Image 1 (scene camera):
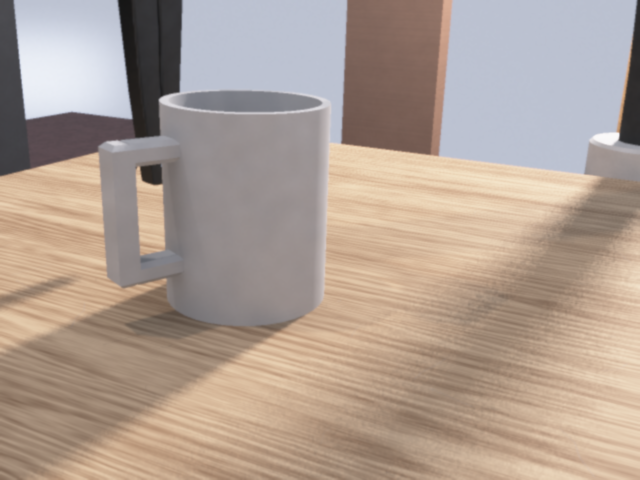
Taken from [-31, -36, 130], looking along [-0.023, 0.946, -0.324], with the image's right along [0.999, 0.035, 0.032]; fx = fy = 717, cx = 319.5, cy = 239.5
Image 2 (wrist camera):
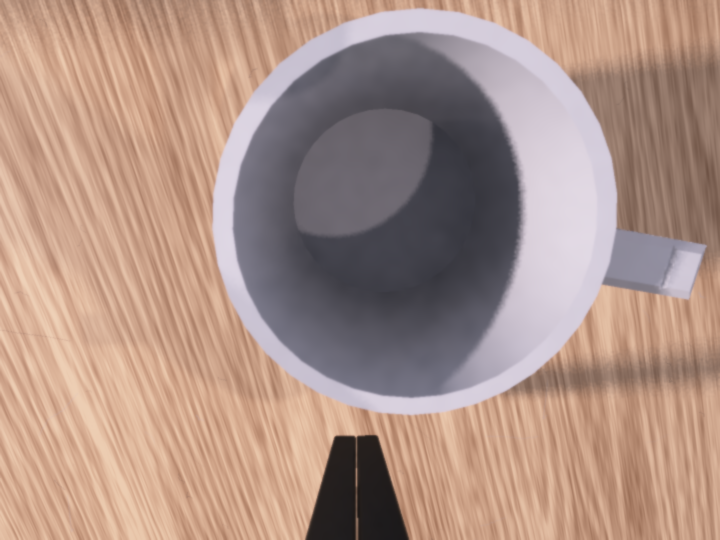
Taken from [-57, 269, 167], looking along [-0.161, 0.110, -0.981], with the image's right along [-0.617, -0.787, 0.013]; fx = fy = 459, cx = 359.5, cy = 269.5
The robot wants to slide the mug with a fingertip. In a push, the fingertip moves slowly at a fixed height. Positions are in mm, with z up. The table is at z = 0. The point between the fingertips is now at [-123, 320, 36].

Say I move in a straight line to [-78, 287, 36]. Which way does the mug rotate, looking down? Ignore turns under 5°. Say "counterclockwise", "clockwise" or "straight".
clockwise

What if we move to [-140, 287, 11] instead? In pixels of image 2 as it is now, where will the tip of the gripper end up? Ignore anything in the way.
[453, 391]

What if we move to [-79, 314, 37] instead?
[282, 333]
